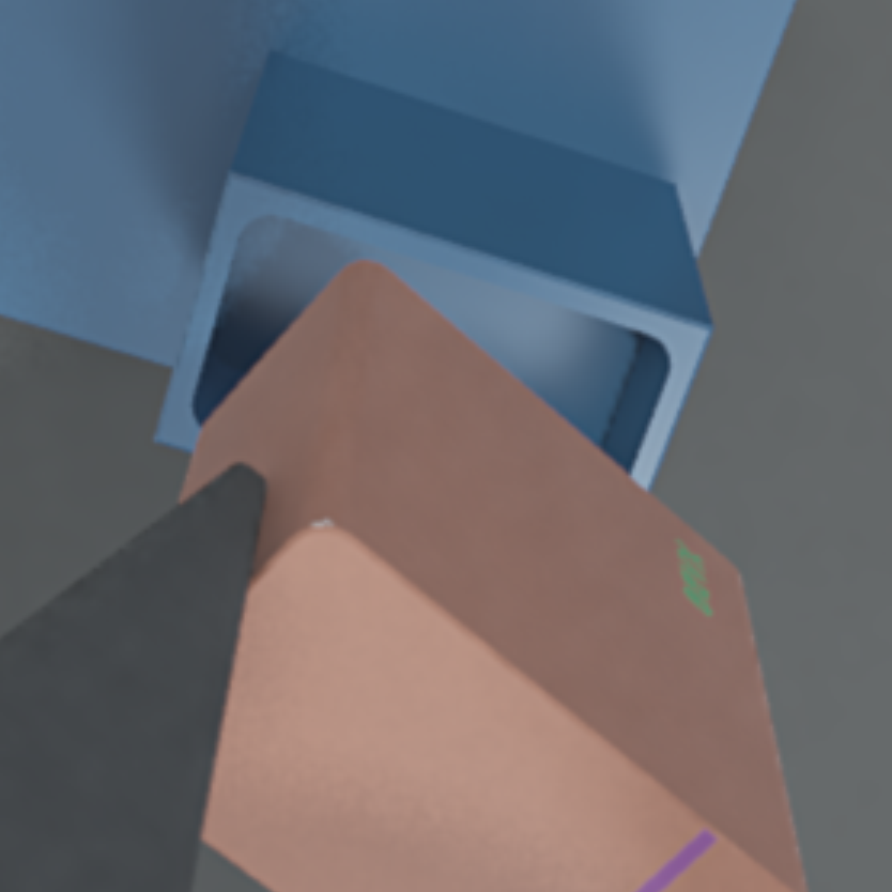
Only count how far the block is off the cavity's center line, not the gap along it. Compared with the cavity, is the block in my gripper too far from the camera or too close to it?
It's too close to the camera.
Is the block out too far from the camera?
No
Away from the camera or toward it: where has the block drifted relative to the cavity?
Toward it
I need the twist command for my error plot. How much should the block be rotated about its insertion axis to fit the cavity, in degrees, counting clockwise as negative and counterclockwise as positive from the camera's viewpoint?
23.5°
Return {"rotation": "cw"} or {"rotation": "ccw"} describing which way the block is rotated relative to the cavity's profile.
{"rotation": "cw"}
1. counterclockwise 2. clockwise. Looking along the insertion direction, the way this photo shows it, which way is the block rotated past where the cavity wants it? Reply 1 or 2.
2
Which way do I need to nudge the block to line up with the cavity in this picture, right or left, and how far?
Left, 4 mm
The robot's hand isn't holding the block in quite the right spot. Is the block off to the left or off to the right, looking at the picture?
It's off to the right.
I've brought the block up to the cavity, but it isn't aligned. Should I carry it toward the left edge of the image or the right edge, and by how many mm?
The left edge, 4 mm
